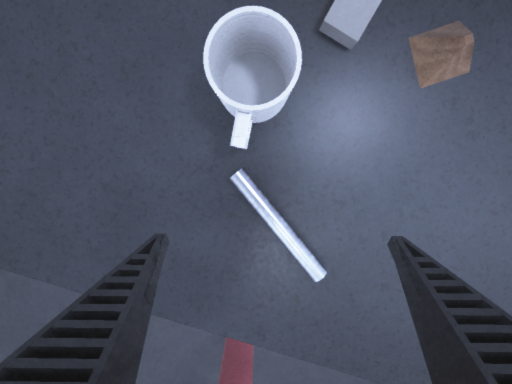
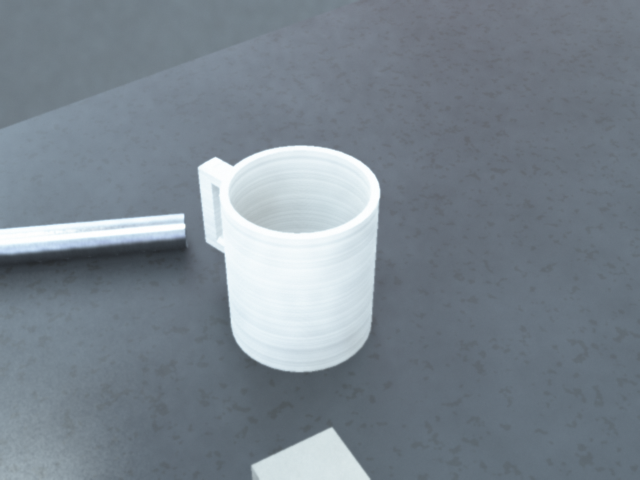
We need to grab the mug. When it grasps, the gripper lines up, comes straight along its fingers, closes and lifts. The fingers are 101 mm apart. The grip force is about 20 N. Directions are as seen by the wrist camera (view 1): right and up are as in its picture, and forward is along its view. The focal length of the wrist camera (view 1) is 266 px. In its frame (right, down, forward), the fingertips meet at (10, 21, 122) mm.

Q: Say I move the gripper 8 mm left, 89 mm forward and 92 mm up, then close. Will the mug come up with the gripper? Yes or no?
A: Yes

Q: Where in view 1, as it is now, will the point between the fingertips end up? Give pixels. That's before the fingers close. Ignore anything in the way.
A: (258, 102)

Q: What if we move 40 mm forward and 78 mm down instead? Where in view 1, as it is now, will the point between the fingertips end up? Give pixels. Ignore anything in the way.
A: (272, 355)

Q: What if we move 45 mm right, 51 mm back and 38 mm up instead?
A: (464, 128)

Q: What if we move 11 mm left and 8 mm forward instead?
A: (254, 235)

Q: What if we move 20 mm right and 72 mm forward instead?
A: (297, 222)

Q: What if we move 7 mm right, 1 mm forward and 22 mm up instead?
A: (292, 191)

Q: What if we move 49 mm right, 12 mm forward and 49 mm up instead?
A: (373, 136)

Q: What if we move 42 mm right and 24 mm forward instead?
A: (351, 231)

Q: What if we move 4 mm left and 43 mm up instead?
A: (268, 144)
